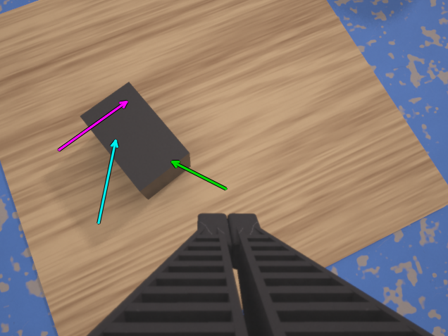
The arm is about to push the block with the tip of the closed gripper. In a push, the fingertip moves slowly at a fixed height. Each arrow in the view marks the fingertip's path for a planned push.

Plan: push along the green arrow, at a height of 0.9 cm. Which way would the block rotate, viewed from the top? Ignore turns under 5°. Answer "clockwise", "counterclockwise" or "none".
none
